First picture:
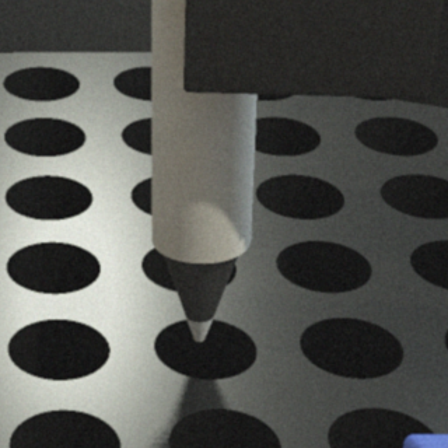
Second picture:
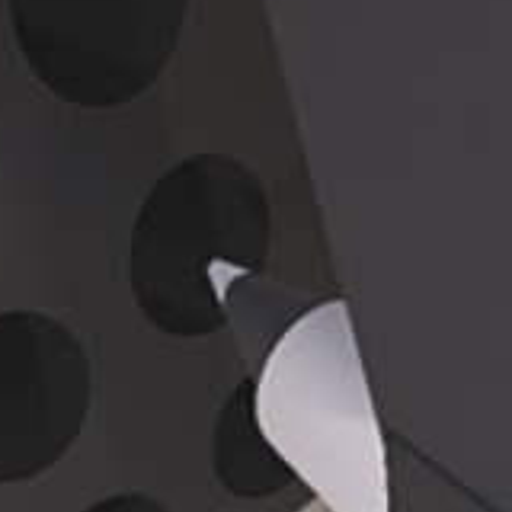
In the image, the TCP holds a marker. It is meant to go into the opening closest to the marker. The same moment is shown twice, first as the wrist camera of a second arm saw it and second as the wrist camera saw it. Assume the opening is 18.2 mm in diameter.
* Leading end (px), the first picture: (199, 339)
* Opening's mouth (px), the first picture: (205, 348)
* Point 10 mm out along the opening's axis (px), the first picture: (210, 301)
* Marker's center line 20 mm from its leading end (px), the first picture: (201, 238)
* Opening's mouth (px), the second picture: (201, 249)
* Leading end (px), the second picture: (215, 268)
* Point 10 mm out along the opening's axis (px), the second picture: (259, 295)
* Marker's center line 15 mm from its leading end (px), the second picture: (297, 351)
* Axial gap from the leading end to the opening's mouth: 1.9 mm
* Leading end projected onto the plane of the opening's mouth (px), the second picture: (205, 260)
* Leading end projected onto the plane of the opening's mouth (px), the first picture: (198, 347)
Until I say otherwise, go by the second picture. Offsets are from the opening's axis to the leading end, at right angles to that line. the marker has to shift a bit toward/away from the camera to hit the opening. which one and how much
toward, 1.1 mm
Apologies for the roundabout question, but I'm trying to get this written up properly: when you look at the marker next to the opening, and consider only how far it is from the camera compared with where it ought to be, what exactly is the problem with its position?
It's too far from the camera
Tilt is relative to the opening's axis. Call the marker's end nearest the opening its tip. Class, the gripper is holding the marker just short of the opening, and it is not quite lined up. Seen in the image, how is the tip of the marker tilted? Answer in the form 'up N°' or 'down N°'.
up 5°
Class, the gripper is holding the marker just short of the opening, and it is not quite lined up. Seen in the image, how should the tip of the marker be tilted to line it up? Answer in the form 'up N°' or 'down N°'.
down 5°
